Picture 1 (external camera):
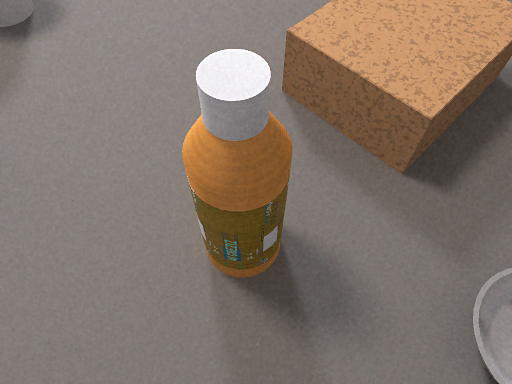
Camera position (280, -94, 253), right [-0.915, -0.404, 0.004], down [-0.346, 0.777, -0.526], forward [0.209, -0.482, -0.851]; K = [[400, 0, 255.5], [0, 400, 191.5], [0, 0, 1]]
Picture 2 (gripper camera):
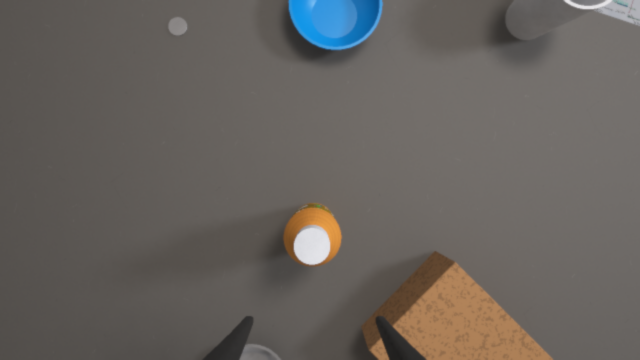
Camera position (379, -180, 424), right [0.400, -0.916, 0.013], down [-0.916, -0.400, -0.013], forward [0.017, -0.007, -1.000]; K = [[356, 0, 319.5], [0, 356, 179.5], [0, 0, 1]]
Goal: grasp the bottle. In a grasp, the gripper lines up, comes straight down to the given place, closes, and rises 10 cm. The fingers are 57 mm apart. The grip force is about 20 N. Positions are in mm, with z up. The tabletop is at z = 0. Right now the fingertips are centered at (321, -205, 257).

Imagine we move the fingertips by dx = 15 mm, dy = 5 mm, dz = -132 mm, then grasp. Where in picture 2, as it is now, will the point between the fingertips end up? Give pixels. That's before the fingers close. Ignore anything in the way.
(316, 240)

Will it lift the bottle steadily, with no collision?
Yes
